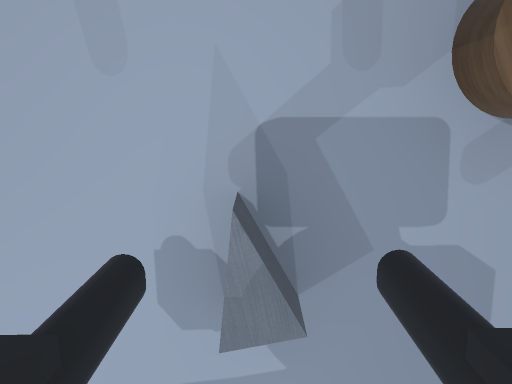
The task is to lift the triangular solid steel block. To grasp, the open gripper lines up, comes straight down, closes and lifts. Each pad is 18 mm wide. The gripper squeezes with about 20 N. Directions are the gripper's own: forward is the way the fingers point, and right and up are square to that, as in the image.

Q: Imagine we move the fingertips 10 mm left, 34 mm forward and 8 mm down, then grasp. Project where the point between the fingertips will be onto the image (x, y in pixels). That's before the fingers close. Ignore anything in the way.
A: (237, 261)

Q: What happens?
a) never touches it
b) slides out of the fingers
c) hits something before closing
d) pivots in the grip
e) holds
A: e
